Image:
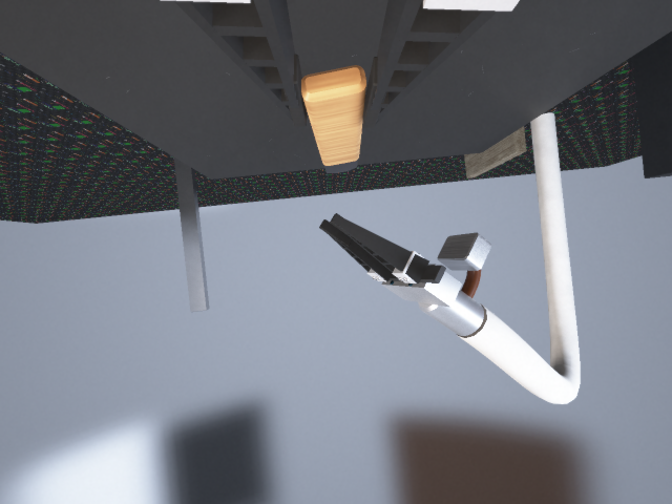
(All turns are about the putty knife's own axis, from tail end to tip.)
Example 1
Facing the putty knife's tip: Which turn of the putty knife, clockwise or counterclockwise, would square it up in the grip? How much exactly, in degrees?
11.2° counterclockwise
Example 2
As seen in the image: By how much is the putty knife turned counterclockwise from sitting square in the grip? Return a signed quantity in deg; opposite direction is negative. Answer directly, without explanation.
11.2
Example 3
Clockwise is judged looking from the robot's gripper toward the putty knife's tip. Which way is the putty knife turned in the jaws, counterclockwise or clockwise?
counterclockwise
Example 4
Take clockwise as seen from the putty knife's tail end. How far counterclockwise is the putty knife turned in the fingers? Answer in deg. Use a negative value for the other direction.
11.2
